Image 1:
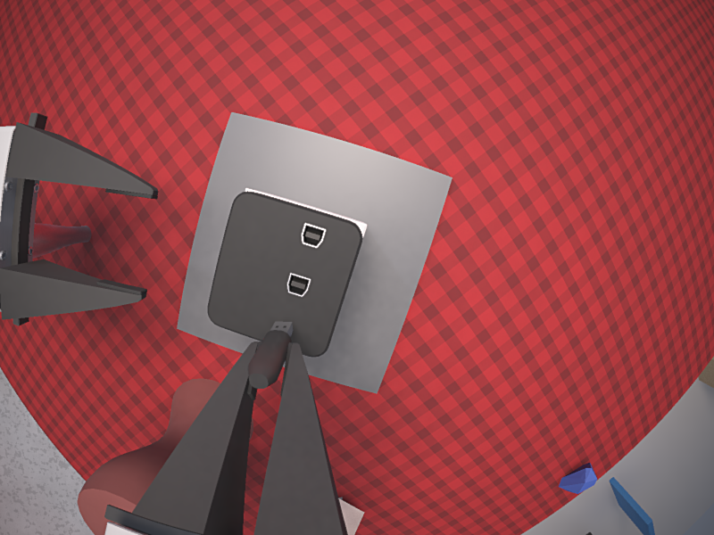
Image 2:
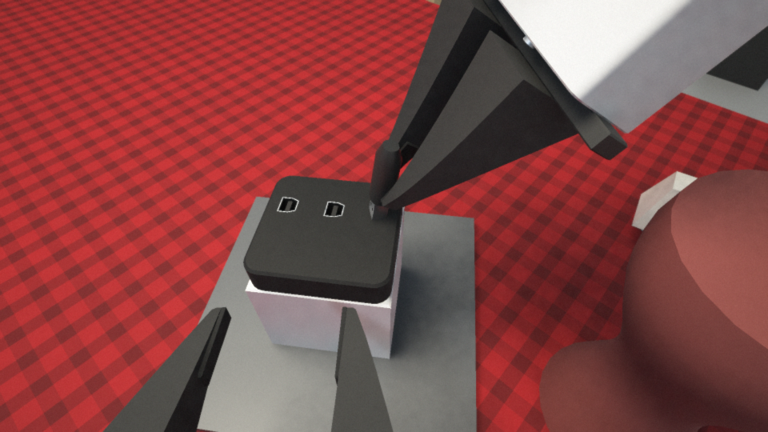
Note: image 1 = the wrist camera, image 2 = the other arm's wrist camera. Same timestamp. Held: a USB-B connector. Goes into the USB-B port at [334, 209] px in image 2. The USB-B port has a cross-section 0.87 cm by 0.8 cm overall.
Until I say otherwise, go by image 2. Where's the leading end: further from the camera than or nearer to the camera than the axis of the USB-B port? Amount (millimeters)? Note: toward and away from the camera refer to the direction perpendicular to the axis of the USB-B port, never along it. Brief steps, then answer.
Image 2: leading end at (377, 213), USB-B port at (334, 209)
Image 1: leading end at (284, 328), USB-B port at (297, 285)
Let g be the gap along the axis, d the offset away from image 2's camera, and s the offset to the right in image 2
s ≈ 20.7 mm
In image 2 it looks -4.8 mm out along the axis: 0.67 g + 0.74 d - 0.06 s = -4.8
In image 1 it looks 7.1 mm across the axis (right is positive): 0.83 d + 0.56 s = 7.1
Solving: g = 0.7 mm, d = -5.4 mm
Answer: Nearer, 5.4 mm

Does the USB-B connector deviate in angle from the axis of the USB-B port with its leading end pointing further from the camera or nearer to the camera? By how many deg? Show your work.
If it were straight, the USB-B connector would be seen about 41° from end-on
It's seen about 40° from end-on
Its rear end leans 41 - 40 = 1° nearer to the camera, so its leading end points further from the camera
Answer: Further, 1°

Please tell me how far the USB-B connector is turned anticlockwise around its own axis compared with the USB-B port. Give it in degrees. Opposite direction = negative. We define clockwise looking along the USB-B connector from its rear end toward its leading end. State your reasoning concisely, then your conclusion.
Across its leading end, its midline runs from (370, 214) to (385, 213)
Matched to the USB-B port, that would run from (370, 212) to (385, 215)
So it's rolled about 19° anticlockwise
Answer: +19

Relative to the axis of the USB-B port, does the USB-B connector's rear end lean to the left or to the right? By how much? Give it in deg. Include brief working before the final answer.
Leading end at (377, 213)
30 mm back along its center line: (386, 169)
If it were straight, that would be at (376, 167)
The difference has a component of 9.3 px to the right
At about 2.35 px/mm, that's 9.3 / 2.35 = 4.0 mm
Its rear end leans asin(4.0 / 30) = 8° that way, so its leading end points to the left
Answer: Right, 8°

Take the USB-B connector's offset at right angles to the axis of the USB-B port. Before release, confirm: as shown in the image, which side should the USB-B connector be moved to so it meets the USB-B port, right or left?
Left

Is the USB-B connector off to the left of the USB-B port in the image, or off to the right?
It's off to the right.
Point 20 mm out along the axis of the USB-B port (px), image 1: (290, 295)
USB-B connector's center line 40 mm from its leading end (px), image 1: (260, 376)
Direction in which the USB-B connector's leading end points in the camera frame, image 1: [0.03, -0.28, 0.96]
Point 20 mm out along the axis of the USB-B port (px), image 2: (330, 180)
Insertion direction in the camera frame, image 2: [0.00, 0.65, 0.76]
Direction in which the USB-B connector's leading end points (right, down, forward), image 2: [-0.13, 0.63, 0.77]
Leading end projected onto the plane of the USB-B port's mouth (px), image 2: (377, 214)
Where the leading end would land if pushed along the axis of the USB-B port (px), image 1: (284, 328)
